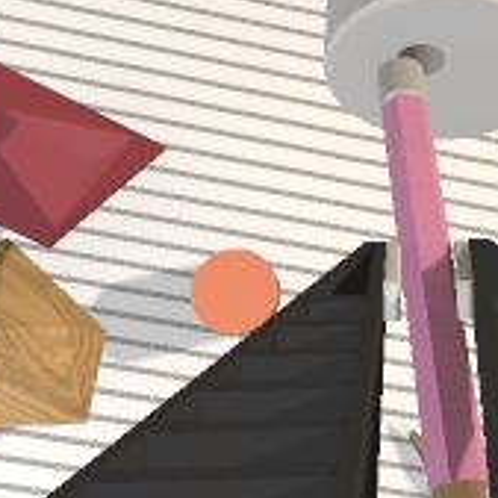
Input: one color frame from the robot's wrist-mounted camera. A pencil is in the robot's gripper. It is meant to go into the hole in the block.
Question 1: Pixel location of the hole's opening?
[421, 60]
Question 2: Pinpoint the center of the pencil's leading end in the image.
[399, 69]
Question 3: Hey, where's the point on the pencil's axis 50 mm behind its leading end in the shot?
[434, 315]
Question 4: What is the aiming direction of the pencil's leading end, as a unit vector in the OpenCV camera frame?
[-0.14, -0.78, 0.61]
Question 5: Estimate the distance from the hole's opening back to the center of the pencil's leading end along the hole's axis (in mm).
2.2 mm
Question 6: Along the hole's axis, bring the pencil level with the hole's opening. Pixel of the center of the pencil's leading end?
[399, 60]
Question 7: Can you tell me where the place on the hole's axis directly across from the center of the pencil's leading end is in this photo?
[421, 69]
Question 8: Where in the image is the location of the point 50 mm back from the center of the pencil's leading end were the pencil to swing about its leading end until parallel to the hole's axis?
[400, 328]
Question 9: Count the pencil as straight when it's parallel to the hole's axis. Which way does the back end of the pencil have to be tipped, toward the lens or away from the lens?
Away from the lens
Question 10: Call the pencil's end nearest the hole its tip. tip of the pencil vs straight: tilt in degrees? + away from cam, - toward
+4°
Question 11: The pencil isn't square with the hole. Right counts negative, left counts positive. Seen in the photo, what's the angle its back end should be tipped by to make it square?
6°
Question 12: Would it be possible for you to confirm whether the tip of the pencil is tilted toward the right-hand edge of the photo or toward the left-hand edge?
It is tilted toward the left-hand edge.
